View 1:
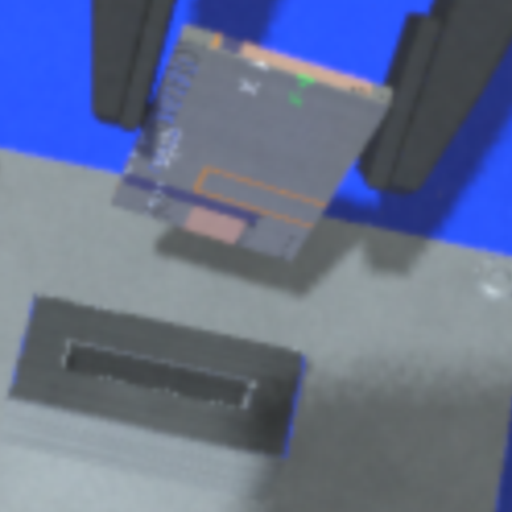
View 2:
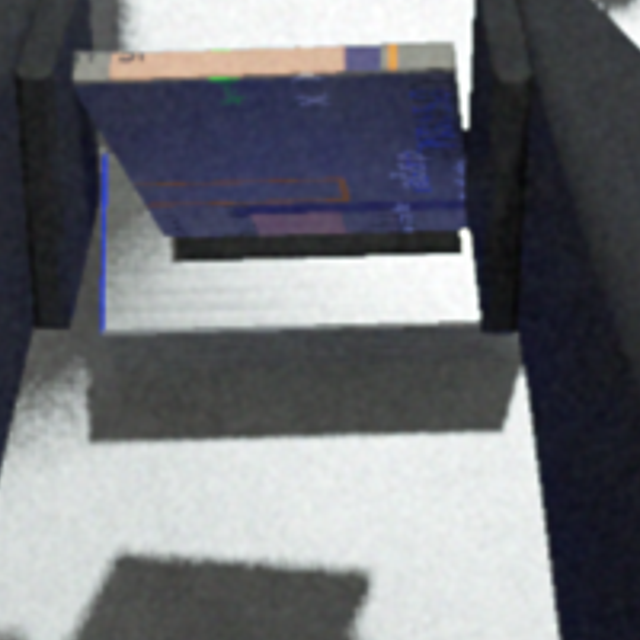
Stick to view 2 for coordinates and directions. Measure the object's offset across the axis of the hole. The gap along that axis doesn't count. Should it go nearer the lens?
No
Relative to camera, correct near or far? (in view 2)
Far
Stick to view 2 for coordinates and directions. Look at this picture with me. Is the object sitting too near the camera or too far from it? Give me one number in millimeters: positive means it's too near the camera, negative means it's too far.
+7.1 mm
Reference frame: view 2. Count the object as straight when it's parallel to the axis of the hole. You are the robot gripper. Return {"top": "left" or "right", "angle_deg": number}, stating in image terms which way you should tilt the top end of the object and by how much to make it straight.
{"top": "right", "angle_deg": 6}
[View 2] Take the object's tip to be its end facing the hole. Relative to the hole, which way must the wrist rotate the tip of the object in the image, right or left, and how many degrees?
Left, 6 degrees
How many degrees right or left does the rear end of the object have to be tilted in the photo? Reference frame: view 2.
6° right.
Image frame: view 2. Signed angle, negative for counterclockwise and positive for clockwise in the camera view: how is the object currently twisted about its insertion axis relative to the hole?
2°
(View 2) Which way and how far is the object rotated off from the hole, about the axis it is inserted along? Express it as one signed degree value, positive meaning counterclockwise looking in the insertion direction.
-2°
